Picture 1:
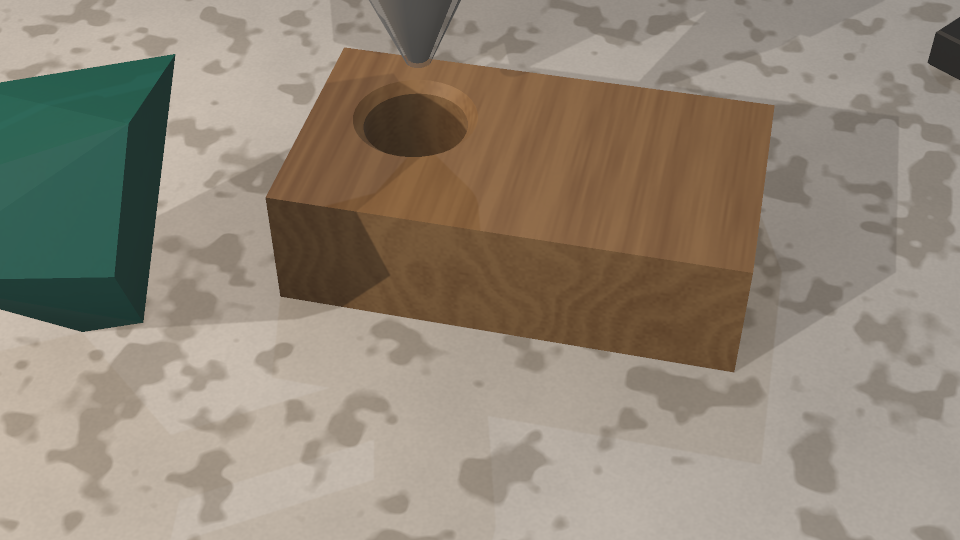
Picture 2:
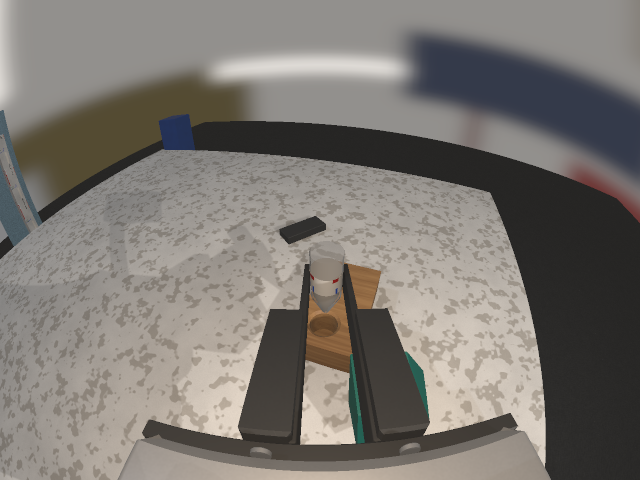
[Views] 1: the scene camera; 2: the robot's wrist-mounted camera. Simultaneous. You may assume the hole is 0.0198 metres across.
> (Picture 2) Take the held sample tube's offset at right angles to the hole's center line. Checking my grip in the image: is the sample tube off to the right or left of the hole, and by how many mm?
Right, 1 mm
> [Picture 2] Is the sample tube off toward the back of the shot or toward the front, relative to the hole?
Toward the back
